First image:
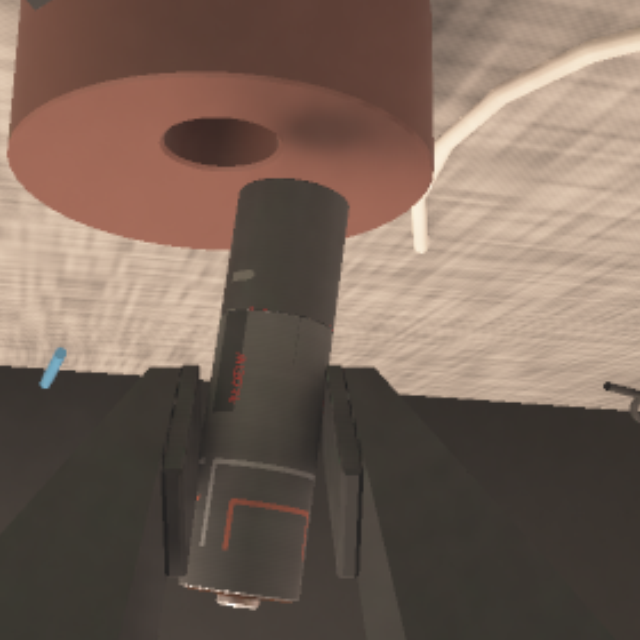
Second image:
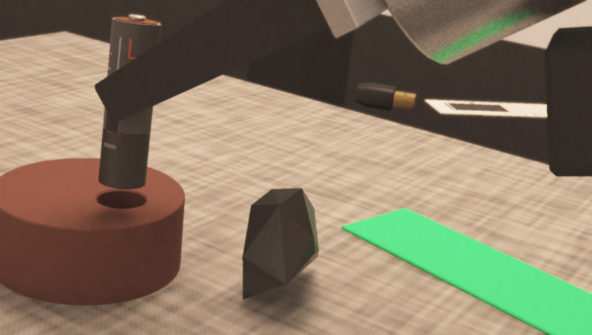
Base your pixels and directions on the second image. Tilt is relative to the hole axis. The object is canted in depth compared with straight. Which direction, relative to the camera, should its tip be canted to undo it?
Away from the camera
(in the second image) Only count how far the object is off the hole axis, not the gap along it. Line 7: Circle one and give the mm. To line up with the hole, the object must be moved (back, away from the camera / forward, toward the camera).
Back, away from the camera, 11 mm
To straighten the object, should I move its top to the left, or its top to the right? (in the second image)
Top to the left
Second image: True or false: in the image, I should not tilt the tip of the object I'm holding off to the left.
True
